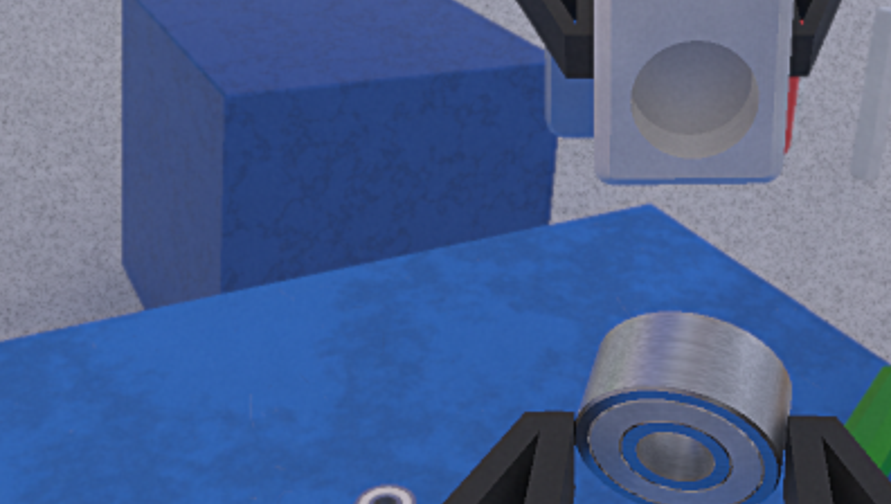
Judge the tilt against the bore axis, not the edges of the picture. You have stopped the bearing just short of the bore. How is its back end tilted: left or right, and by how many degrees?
Left, 17°
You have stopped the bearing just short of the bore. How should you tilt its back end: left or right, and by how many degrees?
Right, 17°
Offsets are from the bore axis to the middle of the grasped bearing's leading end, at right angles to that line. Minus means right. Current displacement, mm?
4.7 mm
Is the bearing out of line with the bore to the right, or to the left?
left
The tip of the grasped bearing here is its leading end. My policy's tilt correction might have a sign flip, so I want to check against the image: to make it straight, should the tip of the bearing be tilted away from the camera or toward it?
The tip should be tilted away from the camera.
